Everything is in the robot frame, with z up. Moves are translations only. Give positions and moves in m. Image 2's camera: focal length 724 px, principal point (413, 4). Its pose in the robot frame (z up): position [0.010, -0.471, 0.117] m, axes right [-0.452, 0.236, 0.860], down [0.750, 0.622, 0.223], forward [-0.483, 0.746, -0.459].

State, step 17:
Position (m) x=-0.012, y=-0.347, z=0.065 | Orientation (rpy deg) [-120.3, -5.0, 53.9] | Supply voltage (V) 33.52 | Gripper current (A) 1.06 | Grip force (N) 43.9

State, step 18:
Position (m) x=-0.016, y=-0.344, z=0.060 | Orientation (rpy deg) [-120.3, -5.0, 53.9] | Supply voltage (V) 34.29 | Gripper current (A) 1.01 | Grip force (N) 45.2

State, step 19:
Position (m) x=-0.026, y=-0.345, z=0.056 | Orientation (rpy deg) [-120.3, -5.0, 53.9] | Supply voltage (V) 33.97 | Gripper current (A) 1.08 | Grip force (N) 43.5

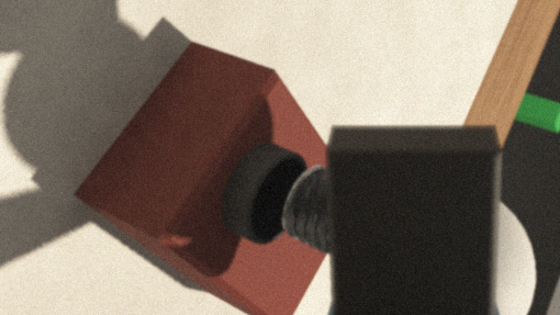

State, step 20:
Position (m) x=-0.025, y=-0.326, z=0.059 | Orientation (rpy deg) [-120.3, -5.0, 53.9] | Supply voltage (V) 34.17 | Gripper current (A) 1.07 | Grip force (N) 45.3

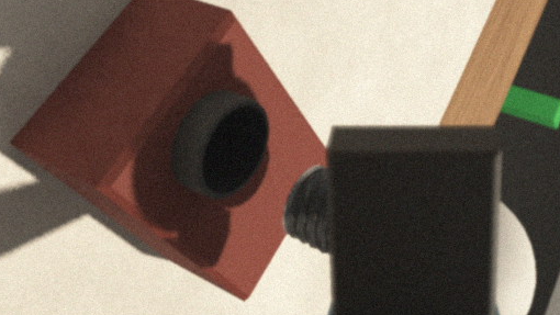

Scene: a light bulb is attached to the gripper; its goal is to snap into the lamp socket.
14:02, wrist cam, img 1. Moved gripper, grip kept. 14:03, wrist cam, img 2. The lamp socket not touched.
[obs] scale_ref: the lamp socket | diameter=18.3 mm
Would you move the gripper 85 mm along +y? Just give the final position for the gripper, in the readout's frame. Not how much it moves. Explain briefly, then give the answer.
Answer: Now at x=-0.025, y=-0.326, z=0.059
Move by x=0.000, y=0.085, z=0.000
x: -0.025 + 0.000 = -0.025
y: -0.326 + 0.085 = -0.241
z: 0.059 + 0.000 = 0.059
Answer: x=-0.025, y=-0.241, z=0.059
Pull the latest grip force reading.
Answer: 45.3 N
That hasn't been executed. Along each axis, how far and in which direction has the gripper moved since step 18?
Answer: x=-0.009, y=0.018, z=-0.001
